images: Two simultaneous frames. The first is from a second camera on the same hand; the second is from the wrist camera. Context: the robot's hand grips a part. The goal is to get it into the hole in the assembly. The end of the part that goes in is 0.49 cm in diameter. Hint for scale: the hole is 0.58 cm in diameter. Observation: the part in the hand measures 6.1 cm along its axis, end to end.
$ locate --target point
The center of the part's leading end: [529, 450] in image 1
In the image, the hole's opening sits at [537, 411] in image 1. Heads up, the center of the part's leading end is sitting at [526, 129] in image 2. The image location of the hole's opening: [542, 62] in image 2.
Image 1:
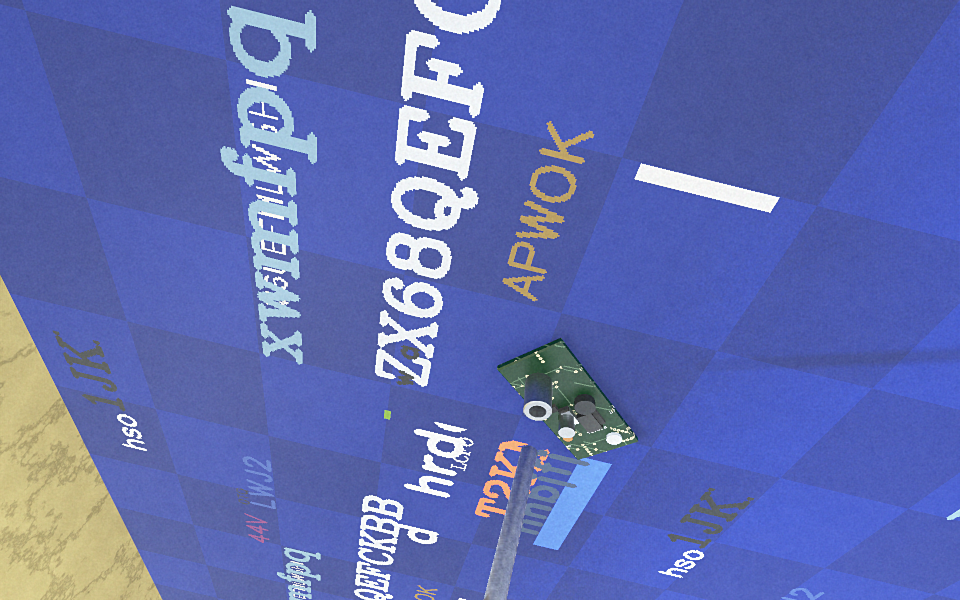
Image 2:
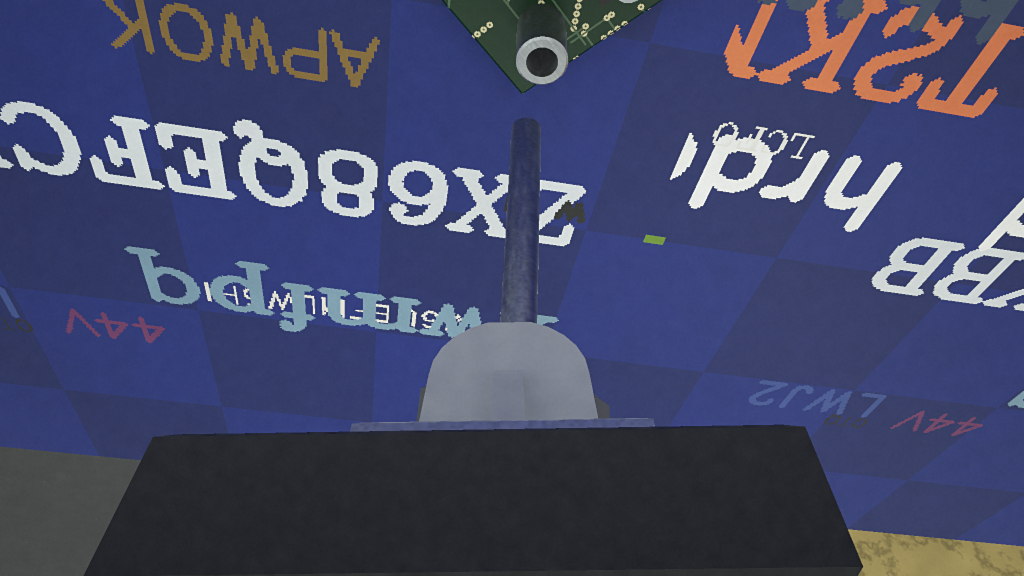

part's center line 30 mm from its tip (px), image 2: [520, 275]
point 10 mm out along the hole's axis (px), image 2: [542, 92]

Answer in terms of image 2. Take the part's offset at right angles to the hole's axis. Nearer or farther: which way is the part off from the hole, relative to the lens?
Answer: Farther
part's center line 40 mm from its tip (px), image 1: [497, 590]
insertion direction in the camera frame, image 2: [0.02, -0.73, 0.68]

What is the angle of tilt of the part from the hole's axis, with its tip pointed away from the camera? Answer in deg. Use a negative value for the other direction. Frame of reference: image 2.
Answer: -8

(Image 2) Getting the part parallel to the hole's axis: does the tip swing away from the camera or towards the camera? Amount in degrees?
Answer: away, 8°
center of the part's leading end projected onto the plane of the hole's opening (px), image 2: [526, 73]

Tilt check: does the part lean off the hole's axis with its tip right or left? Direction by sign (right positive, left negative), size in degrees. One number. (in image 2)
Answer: 1

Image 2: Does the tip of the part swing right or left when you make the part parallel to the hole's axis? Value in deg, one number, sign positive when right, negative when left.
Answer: -1
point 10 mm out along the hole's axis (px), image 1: [536, 436]
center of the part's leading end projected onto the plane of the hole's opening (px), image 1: [531, 405]
